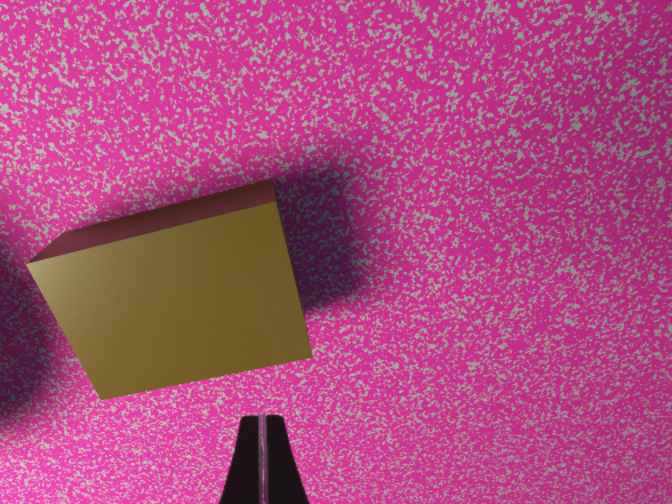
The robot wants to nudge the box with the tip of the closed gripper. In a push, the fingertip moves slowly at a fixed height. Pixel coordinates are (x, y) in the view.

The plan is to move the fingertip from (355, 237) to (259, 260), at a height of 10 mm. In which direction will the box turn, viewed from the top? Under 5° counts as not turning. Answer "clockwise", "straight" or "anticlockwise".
straight
